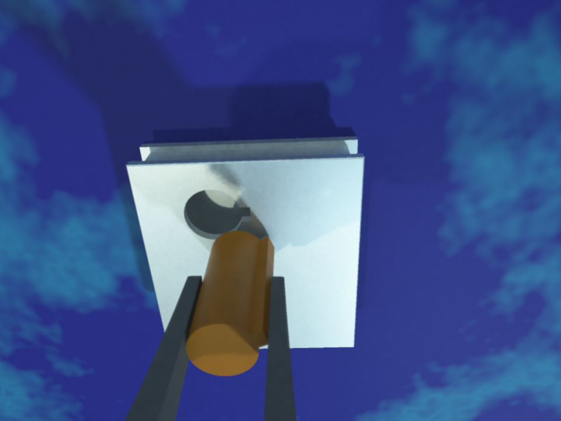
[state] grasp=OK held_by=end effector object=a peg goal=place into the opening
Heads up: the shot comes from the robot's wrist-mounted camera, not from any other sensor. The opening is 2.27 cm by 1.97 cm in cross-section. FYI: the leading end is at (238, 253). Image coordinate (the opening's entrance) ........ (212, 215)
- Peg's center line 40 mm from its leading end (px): (224, 338)
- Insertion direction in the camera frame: [0.02, -0.49, 0.87]
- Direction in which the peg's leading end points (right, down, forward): [0.02, -0.49, 0.87]
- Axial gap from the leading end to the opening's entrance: 2.9 mm
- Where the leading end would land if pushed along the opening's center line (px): (239, 249)
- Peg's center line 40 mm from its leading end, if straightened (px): (224, 338)

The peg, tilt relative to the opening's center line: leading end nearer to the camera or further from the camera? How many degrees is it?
0°

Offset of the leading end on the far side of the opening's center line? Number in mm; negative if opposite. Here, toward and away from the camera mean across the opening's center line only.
11.3

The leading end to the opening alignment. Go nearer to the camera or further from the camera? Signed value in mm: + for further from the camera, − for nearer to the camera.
-11.3

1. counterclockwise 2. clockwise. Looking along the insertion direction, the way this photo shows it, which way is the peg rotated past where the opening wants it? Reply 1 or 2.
1
